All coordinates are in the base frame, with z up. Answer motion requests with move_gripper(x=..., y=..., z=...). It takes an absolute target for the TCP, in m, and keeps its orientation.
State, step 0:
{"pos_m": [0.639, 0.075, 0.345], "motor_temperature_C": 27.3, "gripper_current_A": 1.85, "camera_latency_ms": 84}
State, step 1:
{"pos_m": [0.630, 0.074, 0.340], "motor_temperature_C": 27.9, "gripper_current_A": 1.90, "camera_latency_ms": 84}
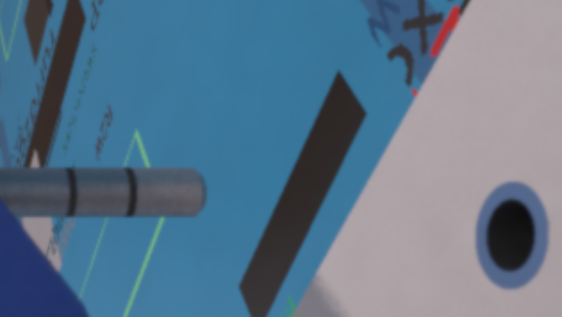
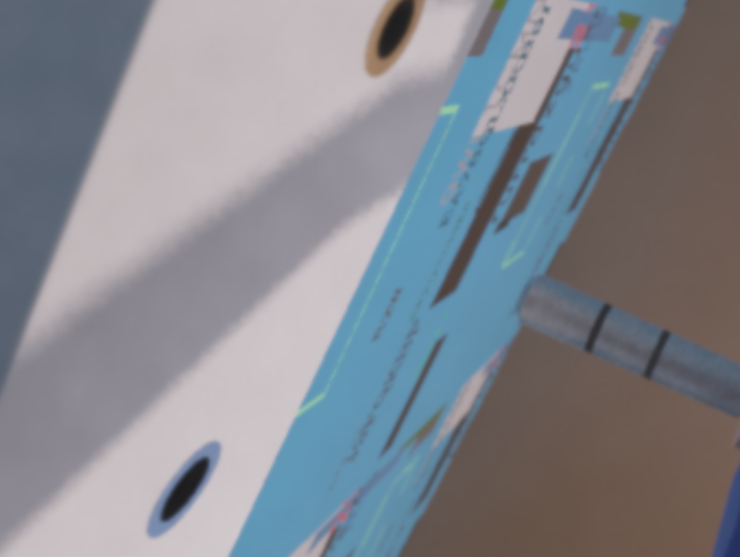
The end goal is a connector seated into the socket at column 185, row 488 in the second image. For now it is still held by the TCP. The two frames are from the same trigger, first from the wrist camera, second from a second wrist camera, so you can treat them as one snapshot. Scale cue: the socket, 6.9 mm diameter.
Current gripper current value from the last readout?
1.90 A
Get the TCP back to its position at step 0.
move_gripper(x=0.639, y=0.075, z=0.345)
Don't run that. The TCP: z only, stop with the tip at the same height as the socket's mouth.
move_gripper(x=0.630, y=0.074, z=0.325)
